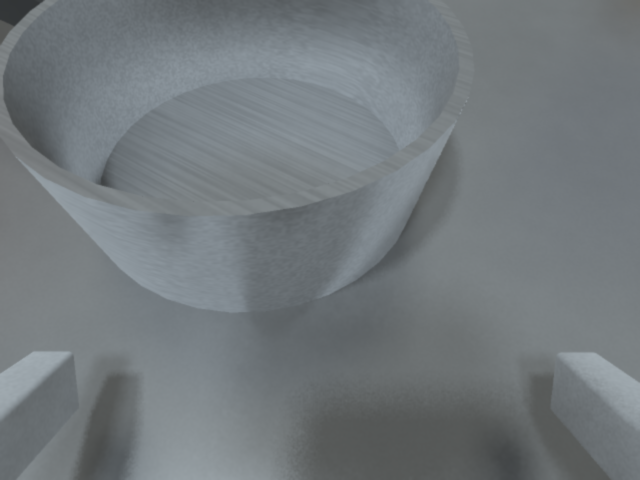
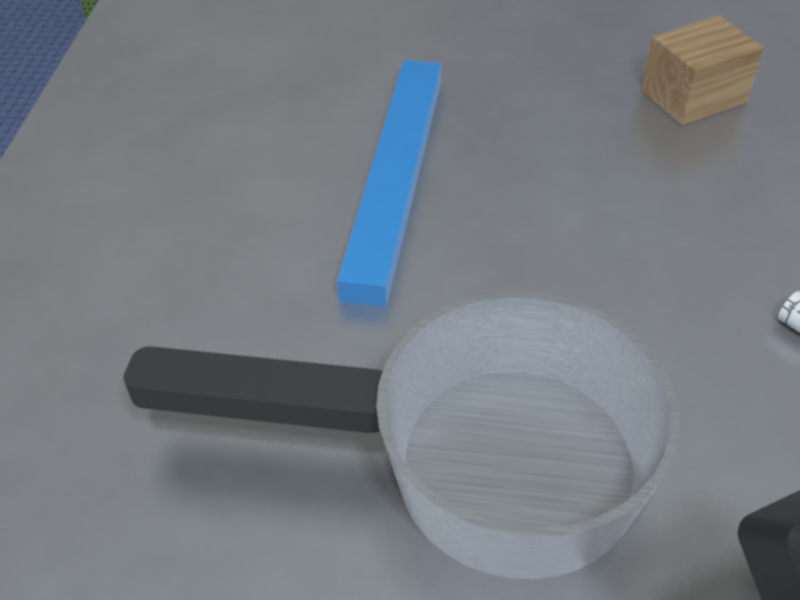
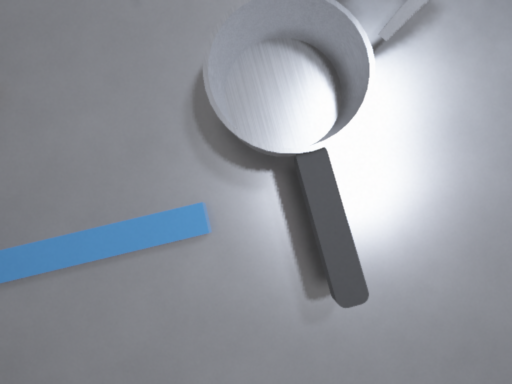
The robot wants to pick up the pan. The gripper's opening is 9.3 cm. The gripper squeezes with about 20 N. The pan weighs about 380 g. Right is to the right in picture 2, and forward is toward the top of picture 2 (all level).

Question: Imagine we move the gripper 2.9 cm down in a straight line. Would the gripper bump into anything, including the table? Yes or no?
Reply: Yes
